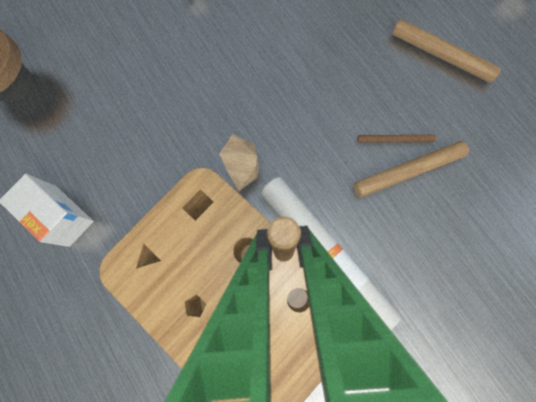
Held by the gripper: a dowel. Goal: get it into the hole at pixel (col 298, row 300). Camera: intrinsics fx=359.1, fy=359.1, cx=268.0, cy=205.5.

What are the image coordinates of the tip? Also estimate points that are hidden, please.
(283, 251)

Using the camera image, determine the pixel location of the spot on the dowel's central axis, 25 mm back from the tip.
(283, 246)

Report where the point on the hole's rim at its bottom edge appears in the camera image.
(299, 312)

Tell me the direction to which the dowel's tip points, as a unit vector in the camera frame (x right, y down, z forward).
[0.04, 0.21, 0.98]

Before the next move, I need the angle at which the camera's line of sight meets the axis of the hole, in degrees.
3

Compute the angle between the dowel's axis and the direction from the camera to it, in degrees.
5

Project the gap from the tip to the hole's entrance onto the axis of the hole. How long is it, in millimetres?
Can't tell exactly when looking along the axis: roughly 0 to 11 mm. A side view would settle it.

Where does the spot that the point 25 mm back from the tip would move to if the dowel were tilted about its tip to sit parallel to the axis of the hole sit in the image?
(283, 246)

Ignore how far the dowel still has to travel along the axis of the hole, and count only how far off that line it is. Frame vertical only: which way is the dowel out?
Toward the top

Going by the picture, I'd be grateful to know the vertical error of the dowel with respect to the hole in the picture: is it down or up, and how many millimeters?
Up, 23.4 mm

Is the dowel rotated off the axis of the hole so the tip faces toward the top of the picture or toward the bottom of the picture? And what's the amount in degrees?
0°

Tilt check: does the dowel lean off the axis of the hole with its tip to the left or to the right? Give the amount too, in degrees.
1° left

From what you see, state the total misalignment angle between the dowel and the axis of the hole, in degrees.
1
